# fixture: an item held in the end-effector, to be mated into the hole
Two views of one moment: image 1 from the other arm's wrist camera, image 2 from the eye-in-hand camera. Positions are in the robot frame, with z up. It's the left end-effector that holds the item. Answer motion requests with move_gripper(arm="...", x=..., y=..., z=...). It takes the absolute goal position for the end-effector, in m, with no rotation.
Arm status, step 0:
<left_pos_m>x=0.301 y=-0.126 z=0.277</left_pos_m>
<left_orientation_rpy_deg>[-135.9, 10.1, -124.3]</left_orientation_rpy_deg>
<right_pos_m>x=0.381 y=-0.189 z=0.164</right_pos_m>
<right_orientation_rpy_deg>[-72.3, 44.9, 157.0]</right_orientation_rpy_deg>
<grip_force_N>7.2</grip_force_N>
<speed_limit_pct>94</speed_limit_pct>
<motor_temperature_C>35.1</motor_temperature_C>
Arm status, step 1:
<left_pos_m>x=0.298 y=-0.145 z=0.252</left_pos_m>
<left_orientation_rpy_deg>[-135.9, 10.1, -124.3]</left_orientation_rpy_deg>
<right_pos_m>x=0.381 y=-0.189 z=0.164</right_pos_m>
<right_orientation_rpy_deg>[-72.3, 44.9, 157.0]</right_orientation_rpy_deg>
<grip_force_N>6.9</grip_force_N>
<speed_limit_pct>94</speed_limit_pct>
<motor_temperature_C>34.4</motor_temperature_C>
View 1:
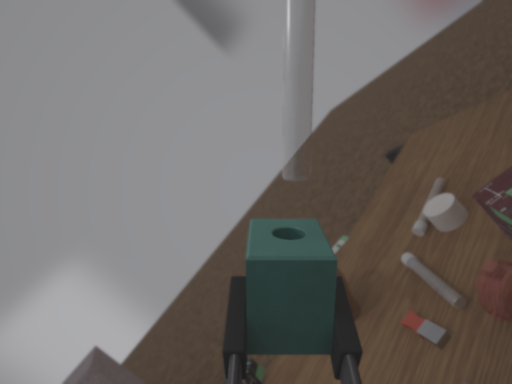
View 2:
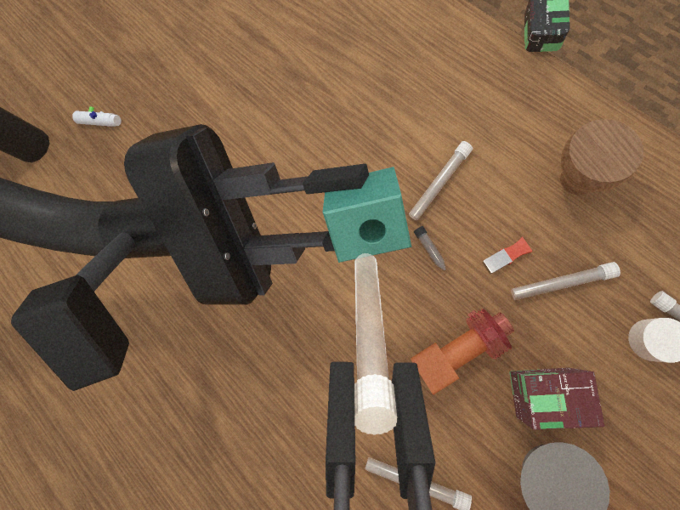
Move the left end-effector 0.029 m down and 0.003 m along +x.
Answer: move_gripper(arm="left", x=0.301, y=-0.145, z=0.223)
